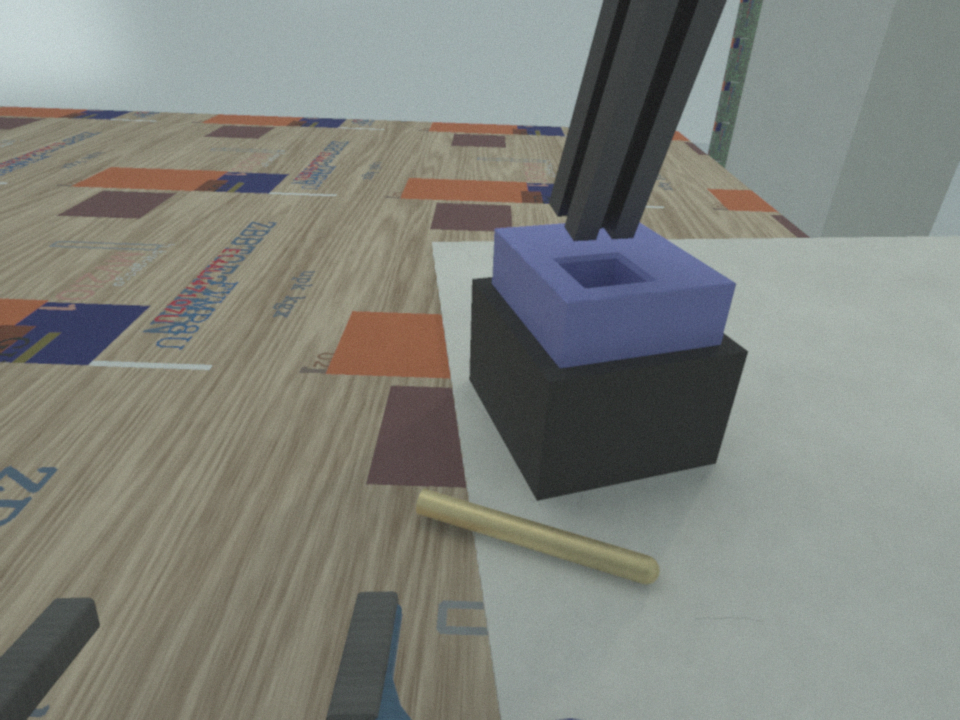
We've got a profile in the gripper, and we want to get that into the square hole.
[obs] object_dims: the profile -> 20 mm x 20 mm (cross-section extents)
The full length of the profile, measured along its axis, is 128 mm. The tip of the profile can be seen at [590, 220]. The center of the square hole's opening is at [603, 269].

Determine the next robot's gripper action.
Tilt the profile's rear end 10 deg to the left and 12 deg further from the camera, pivoting on its tip. Shift the profile 5.7 mm to the right and 5.4 mm nearer to the camera. Then slide it straight in.

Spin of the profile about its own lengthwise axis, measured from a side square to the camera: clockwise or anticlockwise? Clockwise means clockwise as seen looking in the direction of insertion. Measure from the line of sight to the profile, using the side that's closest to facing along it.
Anticlockwise

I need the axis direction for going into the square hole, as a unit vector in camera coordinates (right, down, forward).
[-0.03, 0.86, 0.51]

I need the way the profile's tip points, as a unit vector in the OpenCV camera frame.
[-0.16, 0.70, 0.70]

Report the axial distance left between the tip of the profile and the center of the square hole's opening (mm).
13.0

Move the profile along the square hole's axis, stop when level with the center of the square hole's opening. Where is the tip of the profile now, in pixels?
[585, 260]
